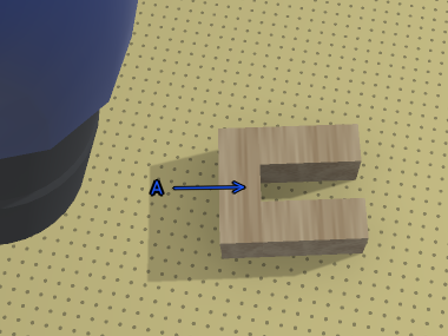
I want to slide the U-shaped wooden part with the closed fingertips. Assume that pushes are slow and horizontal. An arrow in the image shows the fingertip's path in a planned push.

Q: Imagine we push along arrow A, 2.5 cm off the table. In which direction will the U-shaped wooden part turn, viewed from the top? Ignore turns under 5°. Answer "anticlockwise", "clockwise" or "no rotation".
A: no rotation
